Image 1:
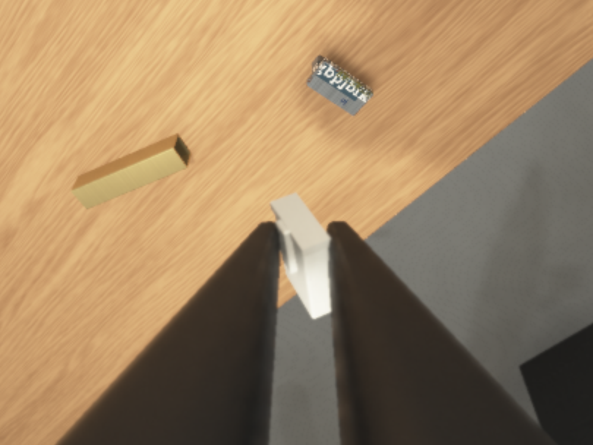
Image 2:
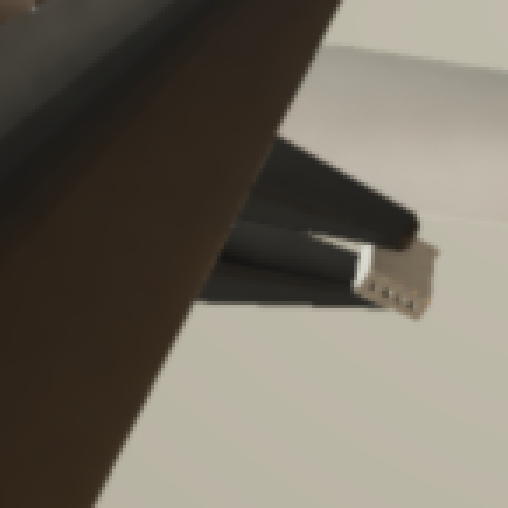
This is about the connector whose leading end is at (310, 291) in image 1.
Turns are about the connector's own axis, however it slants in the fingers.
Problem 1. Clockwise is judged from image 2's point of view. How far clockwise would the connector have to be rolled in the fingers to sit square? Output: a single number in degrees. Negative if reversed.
-24
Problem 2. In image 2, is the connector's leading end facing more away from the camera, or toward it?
toward
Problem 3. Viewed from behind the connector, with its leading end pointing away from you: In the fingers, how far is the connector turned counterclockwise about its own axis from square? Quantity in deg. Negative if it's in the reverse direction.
24
